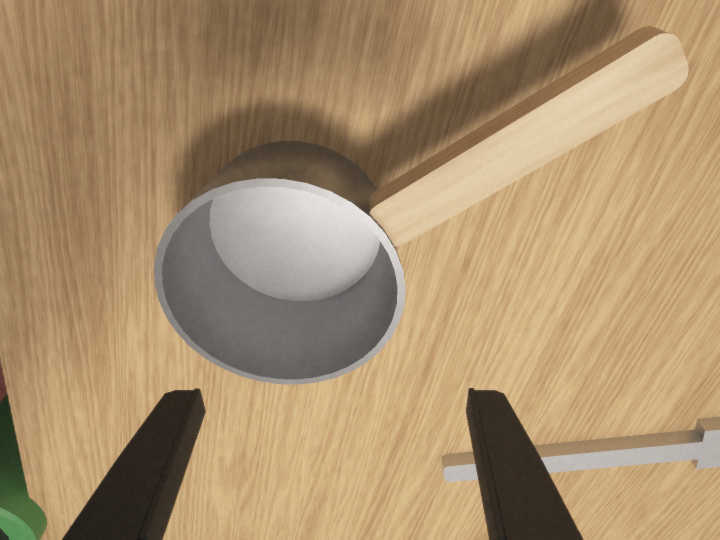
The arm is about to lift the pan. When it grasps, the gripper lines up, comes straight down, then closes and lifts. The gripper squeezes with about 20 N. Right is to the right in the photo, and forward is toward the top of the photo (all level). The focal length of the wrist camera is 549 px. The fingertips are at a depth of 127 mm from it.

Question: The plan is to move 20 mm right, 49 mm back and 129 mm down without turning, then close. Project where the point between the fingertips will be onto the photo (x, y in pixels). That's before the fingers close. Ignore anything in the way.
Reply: (394, 270)

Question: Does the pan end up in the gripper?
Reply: Yes.
